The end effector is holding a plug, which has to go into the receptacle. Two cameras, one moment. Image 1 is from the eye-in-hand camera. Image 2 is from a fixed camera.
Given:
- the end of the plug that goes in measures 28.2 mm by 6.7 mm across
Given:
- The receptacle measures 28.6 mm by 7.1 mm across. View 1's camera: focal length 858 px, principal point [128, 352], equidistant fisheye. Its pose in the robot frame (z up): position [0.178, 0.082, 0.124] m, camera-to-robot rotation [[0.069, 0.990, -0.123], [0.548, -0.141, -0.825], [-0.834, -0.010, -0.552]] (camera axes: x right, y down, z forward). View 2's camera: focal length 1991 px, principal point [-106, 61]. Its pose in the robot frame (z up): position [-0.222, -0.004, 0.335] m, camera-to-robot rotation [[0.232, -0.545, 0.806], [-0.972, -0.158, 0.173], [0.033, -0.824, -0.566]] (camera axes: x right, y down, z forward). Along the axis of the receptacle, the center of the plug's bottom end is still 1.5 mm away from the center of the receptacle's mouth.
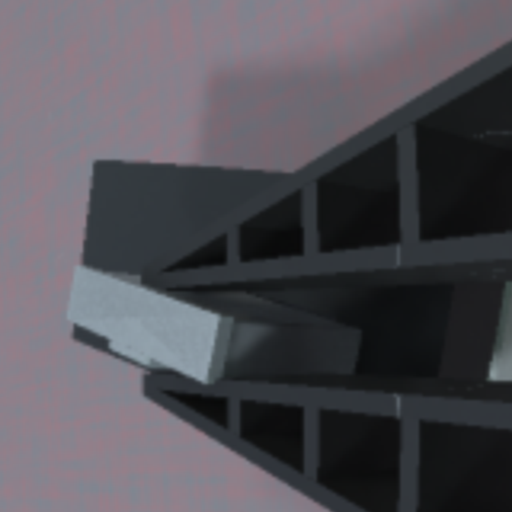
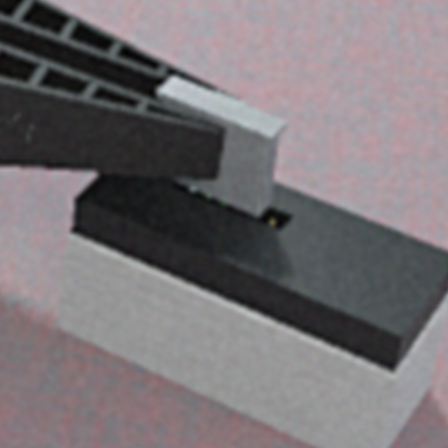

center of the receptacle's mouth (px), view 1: [260, 322]
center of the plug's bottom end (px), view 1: [281, 330]
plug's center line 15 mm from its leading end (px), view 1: [195, 322]
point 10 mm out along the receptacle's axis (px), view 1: [205, 320]
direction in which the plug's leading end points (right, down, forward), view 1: [0.82, 0.05, 0.57]
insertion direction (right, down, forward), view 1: [0.83, 0.01, 0.55]
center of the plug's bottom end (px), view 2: [211, 187]
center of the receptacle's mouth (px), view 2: [233, 201]
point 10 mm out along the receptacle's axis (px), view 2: [238, 167]
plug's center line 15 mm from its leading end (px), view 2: [217, 137]
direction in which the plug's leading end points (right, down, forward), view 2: [0.00, 0.81, 0.59]
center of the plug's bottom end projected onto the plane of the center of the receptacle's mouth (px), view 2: [211, 191]
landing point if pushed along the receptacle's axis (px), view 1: [289, 330]
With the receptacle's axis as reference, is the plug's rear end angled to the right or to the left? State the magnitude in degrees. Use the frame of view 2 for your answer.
2 deg left
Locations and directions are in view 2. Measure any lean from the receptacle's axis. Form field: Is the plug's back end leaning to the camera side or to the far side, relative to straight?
The back end leans 2° to the camera side.
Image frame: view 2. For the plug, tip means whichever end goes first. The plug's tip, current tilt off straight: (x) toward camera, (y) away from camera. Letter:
y
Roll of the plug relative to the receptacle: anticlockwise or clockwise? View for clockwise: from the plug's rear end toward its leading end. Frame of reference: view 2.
clockwise
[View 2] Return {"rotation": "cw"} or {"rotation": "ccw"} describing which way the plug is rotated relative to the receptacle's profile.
{"rotation": "cw"}
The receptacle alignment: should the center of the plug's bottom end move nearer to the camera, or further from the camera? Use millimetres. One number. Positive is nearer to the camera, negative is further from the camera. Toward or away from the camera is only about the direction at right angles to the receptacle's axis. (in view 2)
2.1
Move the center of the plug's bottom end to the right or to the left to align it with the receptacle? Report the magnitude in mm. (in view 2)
5.5 mm right
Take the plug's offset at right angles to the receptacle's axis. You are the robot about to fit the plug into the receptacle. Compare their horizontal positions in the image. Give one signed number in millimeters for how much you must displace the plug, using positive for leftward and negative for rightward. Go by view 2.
-5.5 mm
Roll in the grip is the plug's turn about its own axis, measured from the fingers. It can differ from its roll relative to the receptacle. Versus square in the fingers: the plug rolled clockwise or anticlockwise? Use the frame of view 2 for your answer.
clockwise
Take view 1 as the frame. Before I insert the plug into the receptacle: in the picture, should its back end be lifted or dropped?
Dropped
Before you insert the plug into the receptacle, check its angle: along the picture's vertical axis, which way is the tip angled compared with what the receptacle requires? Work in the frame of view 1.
Down
